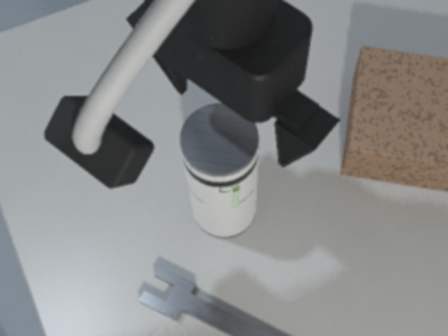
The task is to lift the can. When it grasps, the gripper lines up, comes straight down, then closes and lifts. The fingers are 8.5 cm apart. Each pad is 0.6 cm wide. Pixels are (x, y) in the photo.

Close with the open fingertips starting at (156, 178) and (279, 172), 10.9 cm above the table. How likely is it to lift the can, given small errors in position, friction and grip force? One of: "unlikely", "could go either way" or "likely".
could go either way
